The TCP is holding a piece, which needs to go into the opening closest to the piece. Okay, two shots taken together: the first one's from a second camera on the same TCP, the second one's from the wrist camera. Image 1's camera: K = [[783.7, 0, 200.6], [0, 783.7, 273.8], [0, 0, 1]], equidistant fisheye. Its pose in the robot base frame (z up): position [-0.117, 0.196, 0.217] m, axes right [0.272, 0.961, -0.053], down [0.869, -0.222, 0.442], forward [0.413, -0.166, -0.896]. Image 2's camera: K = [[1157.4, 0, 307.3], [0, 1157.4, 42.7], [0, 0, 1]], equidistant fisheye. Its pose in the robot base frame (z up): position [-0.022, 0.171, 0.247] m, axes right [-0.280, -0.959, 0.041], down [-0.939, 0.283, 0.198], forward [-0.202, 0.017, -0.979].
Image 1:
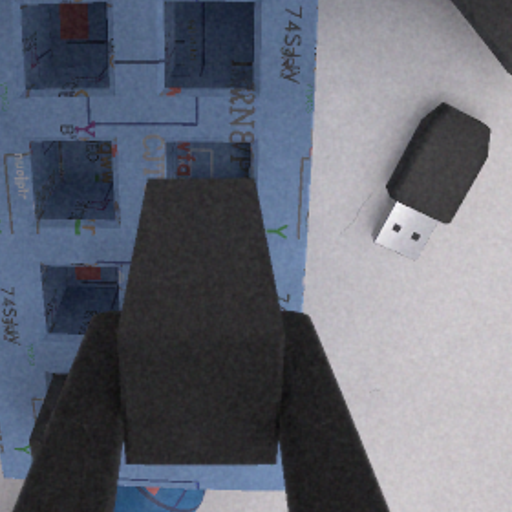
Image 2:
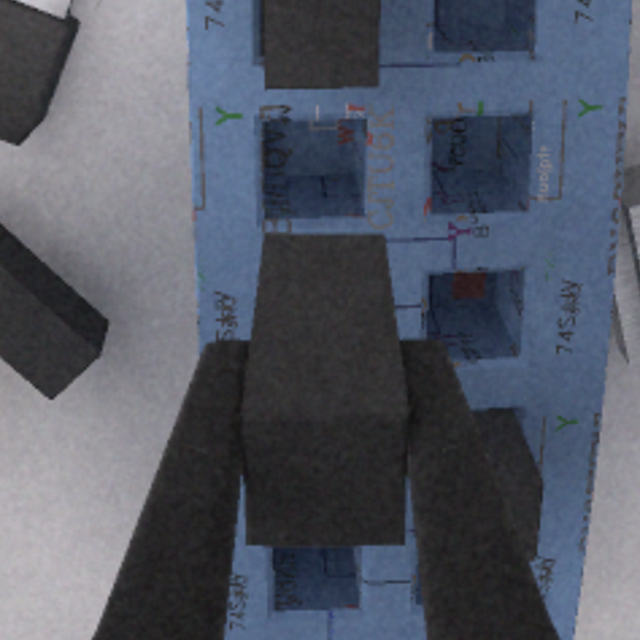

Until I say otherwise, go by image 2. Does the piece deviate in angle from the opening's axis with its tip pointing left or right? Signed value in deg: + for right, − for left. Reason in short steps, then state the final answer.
Tip at (324, 287)
30 mm back along its center line: (325, 412)
If it were straight, that would be at (341, 408)
The difference has a component of 16.8 px left
At about 10.25 px/mm, that's 16.8 / 10.25 = 1.6 mm
Its back end leans asin(1.6 / 30) = 3° that way, so its tip points right
Answer: +3
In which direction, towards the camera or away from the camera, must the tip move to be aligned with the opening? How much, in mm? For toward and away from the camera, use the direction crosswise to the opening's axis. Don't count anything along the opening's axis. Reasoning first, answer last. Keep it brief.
Image 2: tip at (324, 287), opening at (315, 172)
Image 1: tip at (201, 226), opening at (208, 184)
Let g be the gap along the axis, d the offset away from image 2's camera, and s the offset to the right in image 2
s ≈ -1.0 mm
In image 2 it looks 14.1 mm out along the axis: 0.31 g + 0.95 d + 0.01 s = 14.1
In image 1 it looks 5.8 mm out along the axis: 0.34 g - 0.91 d + 0.23 s = 5.8
Solving: g = 30.7 mm, d = 4.8 mm
Answer: Towards, 4.8 mm
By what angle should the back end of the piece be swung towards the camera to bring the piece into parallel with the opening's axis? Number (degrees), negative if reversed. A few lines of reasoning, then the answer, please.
Tip at (324, 287)
30 mm back along its center line: (325, 412)
If it were straight, that would be at (341, 408)
The difference has a component of 2.0 px away from the camera
At about 8.75 px/mm, that's 2.0 / 8.75 = 0.2 mm
Its back end leans asin(0.2 / 30) = 0° that way
Answer: 0
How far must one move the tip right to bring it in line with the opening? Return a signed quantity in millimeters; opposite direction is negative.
+1.0
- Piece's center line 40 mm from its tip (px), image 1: (201, 388)
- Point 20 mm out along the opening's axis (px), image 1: (202, 228)
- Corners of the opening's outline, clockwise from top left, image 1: (165, 143), (252, 144), (250, 225), (166, 223)
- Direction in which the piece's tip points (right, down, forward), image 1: [0.00, -0.43, 0.90]
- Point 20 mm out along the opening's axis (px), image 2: (322, 219)
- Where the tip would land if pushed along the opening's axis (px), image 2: (313, 203)
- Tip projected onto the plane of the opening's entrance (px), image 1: (210, 158)
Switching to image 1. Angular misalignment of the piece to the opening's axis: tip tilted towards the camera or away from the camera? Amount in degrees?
Away, 1 degree
